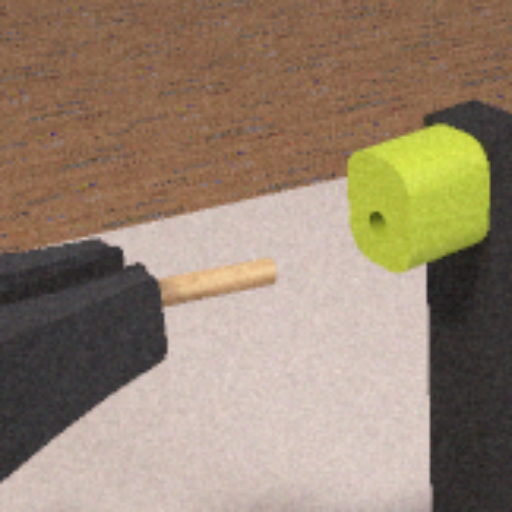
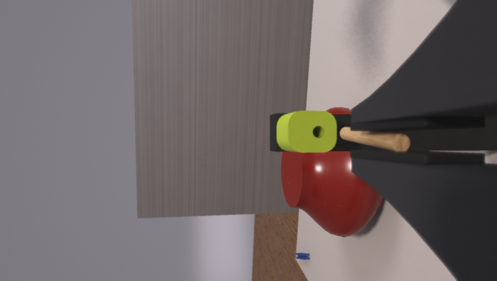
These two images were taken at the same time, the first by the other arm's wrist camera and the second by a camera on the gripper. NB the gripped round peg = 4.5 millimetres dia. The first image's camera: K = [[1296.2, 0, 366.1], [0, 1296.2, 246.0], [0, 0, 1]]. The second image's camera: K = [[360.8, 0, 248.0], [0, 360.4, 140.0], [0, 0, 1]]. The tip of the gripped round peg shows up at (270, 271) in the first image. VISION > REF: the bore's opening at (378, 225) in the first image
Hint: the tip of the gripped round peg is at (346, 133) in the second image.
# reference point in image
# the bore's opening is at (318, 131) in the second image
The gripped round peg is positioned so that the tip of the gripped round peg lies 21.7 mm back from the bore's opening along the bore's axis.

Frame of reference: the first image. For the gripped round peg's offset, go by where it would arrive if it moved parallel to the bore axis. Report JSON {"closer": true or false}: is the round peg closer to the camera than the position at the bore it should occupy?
{"closer": false}

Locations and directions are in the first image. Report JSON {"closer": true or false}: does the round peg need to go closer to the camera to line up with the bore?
{"closer": true}

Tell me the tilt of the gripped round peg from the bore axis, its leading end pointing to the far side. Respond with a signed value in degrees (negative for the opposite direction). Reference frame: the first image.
0

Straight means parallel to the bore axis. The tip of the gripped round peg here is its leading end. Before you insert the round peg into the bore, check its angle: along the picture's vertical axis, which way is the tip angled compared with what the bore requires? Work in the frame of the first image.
Down

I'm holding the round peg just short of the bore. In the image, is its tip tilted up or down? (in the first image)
Down

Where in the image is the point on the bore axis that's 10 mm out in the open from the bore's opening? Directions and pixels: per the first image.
(331, 242)

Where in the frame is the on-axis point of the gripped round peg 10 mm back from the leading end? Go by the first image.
(215, 282)

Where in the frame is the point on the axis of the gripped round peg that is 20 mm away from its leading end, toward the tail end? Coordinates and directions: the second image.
(369, 137)

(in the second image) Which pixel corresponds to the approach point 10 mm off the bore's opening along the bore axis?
(328, 131)

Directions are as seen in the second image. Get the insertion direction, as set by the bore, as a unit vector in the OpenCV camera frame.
[-0.18, 0.00, 0.98]

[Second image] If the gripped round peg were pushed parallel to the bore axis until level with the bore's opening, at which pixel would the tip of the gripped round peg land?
(322, 134)

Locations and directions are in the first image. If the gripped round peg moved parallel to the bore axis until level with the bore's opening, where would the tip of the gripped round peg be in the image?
(375, 231)
